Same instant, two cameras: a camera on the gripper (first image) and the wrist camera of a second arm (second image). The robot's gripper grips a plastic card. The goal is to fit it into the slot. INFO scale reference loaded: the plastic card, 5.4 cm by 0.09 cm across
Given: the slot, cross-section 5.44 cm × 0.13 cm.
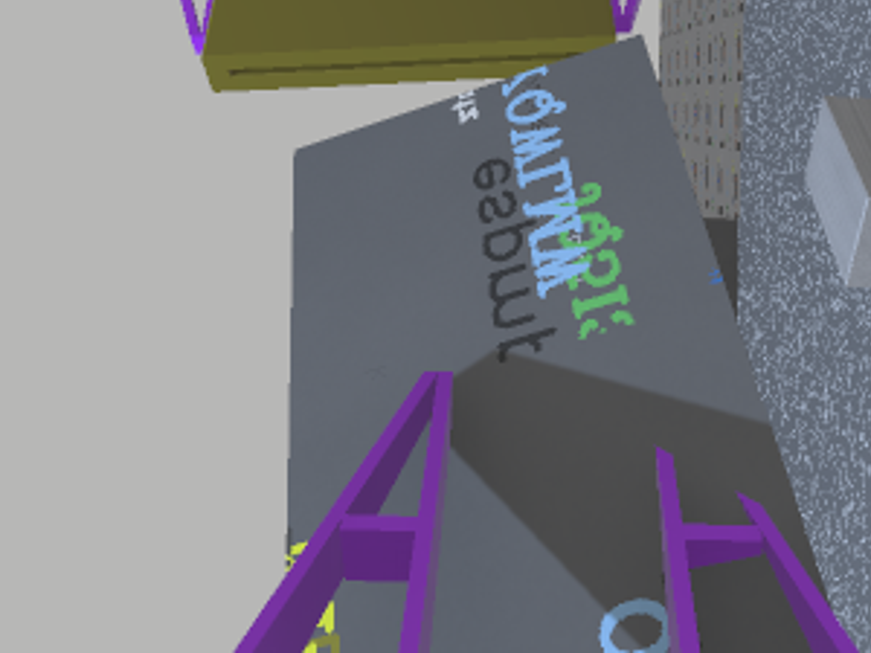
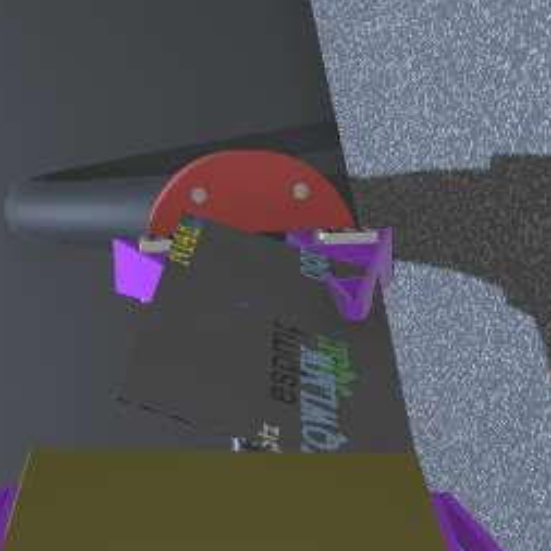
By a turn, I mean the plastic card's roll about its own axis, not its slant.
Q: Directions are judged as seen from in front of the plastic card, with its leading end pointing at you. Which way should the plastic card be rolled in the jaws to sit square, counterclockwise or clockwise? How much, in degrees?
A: 17° counterclockwise

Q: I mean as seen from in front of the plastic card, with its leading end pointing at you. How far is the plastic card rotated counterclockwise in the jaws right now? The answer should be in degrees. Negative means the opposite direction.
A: -17

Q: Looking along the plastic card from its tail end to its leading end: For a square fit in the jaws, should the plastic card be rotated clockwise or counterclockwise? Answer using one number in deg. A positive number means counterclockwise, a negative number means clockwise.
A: -17
